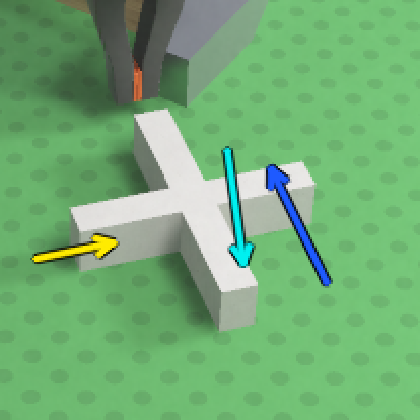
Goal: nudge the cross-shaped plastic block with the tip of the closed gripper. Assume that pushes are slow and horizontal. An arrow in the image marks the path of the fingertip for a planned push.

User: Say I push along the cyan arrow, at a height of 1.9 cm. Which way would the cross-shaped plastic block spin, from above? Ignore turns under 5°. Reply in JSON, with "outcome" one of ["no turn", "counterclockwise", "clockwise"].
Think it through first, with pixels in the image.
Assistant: The push goes from [227, 150] to [243, 263].
In the image, it goes mostly down.
The center of mass is at [192, 216]. Projected to the push's height, it's at [192, 205].
The push's line passes right of the center of mass.
Pushing down, right of the center of mass, turns it clockwise.
Answer: {"outcome": "clockwise"}
